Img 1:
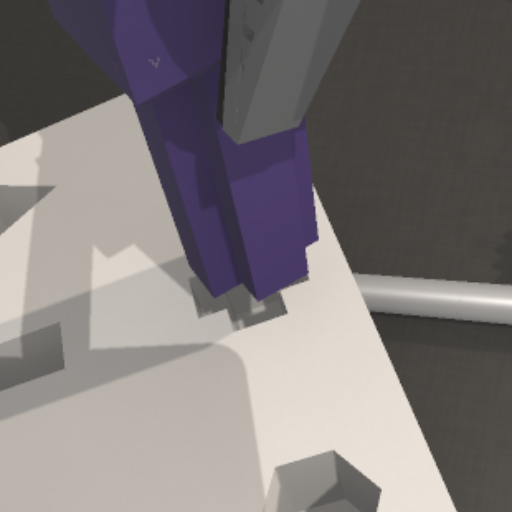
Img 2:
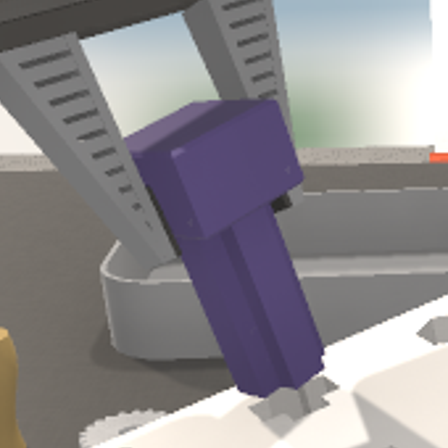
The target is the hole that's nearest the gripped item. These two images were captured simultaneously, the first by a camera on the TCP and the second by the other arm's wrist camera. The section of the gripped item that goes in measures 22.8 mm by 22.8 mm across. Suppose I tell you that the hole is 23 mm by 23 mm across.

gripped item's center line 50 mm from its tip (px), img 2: [211, 194]
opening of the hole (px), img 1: [246, 279]
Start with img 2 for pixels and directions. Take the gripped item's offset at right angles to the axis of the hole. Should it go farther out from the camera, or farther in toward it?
Farther in toward the camera, 2.5 mm.
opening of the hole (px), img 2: [293, 397]
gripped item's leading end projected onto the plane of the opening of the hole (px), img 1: [259, 274]
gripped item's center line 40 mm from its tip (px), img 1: [206, 54]
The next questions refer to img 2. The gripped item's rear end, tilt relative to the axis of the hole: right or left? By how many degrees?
left, 5 degrees
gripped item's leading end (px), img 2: [283, 373]
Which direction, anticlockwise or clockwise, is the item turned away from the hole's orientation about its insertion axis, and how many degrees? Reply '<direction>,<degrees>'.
anticlockwise,17
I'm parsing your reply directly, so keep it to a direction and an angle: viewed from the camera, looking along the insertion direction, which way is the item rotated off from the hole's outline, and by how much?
counterclockwise 17°
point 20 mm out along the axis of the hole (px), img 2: [274, 329]
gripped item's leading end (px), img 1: [252, 253]
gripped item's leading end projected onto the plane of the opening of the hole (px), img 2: [289, 394]
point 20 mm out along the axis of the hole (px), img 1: [222, 210]
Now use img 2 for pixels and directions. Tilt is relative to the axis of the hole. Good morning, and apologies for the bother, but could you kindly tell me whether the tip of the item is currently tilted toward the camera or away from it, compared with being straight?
Toward
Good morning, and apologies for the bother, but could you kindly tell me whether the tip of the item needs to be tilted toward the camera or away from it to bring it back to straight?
Away
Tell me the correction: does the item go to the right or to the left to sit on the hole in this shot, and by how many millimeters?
To the right, 1.0 millimeters
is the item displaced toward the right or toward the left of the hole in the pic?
toward the left
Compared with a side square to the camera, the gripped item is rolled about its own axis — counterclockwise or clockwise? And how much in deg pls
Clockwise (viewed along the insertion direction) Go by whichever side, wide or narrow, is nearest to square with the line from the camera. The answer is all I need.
counterclockwise, 33 degrees
